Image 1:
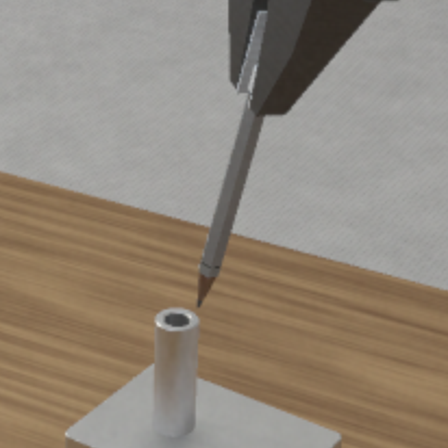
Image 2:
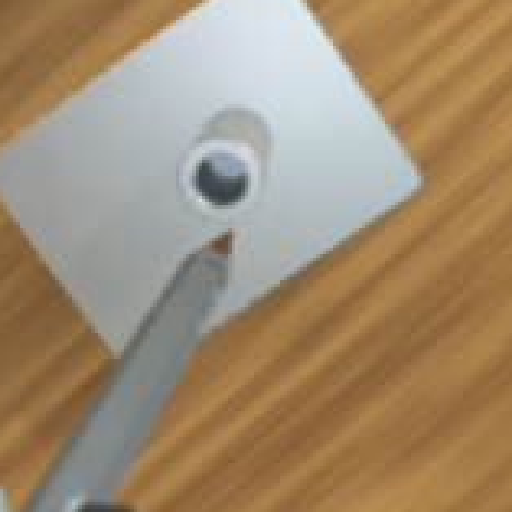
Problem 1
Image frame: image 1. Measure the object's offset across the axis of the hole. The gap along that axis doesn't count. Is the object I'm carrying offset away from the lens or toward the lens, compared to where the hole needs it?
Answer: It's offset away from the lens.

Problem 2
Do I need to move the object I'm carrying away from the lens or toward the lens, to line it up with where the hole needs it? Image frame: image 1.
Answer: I need to move it toward the lens.

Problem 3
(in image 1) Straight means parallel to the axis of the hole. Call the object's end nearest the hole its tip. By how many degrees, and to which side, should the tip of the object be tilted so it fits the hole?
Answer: 11.0° to the right

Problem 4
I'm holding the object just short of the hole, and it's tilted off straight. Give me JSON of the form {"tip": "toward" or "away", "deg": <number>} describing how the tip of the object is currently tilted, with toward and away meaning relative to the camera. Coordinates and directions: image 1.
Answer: {"tip": "away", "deg": 5.6}

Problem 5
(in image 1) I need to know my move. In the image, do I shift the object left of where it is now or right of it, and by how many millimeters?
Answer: Left of it, 7 mm
